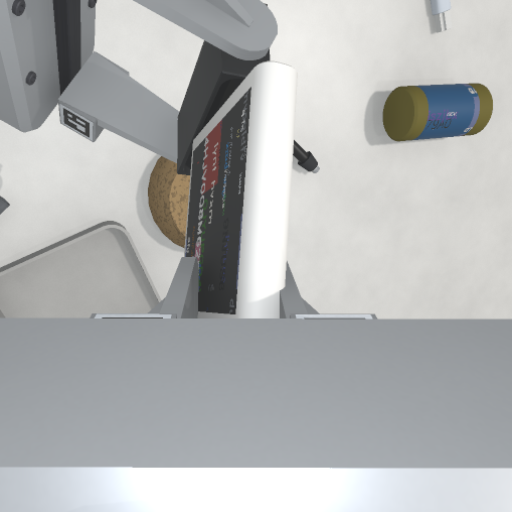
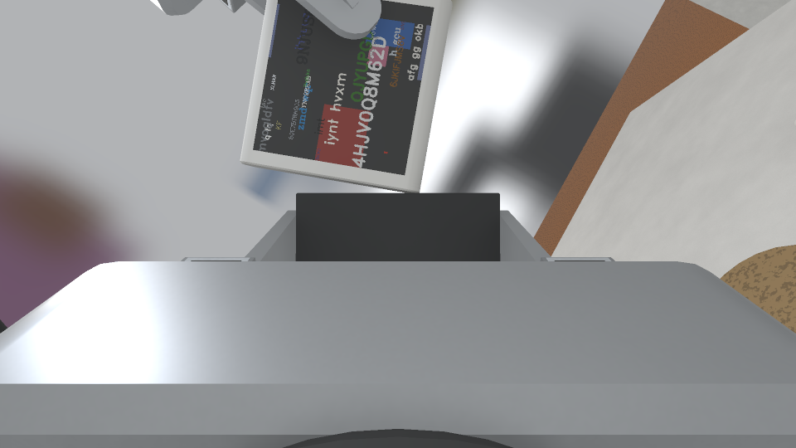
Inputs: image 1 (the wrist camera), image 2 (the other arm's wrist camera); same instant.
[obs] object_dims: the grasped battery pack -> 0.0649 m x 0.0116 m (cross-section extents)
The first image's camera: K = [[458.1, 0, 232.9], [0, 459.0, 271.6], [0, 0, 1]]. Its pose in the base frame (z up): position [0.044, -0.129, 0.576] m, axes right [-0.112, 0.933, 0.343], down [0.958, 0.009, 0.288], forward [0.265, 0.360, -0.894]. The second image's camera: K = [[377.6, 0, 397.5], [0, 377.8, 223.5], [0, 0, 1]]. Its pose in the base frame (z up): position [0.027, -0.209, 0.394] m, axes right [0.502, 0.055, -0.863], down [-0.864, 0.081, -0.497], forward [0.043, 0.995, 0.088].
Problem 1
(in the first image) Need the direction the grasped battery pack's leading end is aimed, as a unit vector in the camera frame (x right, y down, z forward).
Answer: [0.07, -0.99, 0.09]
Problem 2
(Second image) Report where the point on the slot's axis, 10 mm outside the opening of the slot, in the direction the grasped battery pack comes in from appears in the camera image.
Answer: (397, 167)
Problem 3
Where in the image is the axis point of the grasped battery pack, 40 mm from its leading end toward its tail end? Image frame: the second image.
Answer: (348, 67)
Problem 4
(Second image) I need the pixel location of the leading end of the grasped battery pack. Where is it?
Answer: (329, 178)
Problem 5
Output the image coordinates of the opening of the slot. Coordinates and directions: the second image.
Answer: (397, 195)
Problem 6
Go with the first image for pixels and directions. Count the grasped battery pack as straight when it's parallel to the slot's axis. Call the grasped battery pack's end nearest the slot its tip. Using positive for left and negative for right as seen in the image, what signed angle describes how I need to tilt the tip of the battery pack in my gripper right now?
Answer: 5°
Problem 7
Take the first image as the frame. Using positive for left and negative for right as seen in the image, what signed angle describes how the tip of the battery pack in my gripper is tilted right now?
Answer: -5°
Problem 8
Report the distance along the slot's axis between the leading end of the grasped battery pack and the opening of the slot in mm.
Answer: 6 mm
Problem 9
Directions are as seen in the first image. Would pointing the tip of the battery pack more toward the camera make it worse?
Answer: Yes
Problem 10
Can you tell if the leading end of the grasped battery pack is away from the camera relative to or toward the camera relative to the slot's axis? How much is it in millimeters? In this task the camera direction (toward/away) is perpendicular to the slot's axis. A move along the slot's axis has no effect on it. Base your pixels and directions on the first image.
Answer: Toward, 23 mm
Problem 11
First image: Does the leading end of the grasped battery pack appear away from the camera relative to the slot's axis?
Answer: No
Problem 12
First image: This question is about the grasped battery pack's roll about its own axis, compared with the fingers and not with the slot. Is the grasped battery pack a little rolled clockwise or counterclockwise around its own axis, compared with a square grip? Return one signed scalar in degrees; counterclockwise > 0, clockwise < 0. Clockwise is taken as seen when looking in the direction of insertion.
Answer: -21
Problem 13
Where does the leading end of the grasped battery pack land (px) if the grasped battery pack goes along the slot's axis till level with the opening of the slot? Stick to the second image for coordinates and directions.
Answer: (329, 194)
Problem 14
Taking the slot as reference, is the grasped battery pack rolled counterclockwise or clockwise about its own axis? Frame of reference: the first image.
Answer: Clockwise
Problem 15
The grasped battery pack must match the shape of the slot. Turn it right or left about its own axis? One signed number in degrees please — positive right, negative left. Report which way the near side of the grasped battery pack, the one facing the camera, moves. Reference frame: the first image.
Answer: -3
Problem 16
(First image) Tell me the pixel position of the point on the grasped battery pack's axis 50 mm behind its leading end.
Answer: (224, 273)
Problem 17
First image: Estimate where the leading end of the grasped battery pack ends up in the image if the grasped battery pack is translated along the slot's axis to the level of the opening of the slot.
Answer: (235, 96)
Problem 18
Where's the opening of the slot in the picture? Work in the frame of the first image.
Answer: (215, 136)
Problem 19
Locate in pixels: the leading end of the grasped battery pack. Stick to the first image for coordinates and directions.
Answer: (236, 112)
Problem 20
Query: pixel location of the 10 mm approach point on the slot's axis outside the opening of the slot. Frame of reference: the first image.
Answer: (216, 161)
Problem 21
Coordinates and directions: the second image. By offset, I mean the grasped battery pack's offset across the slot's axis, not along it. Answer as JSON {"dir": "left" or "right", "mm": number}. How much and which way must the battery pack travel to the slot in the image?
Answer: {"dir": "right", "mm": 24}
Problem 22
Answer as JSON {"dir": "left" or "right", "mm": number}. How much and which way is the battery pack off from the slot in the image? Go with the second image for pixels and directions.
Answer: {"dir": "left", "mm": 24}
